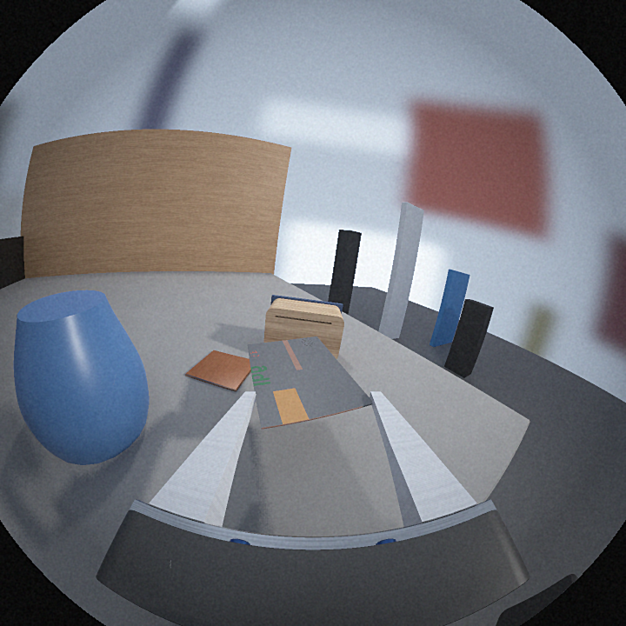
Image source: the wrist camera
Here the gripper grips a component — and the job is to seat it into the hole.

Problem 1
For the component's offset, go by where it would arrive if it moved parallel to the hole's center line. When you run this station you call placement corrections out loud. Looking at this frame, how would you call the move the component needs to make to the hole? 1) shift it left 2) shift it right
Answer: 2
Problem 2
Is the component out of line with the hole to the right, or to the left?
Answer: left
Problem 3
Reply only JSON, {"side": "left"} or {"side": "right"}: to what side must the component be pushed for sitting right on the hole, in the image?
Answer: {"side": "right"}
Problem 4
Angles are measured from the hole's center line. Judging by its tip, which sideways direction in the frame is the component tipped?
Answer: Left
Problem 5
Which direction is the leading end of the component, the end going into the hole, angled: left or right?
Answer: left
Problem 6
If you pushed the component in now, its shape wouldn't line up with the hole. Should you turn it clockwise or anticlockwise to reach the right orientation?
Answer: Turn it clockwise.
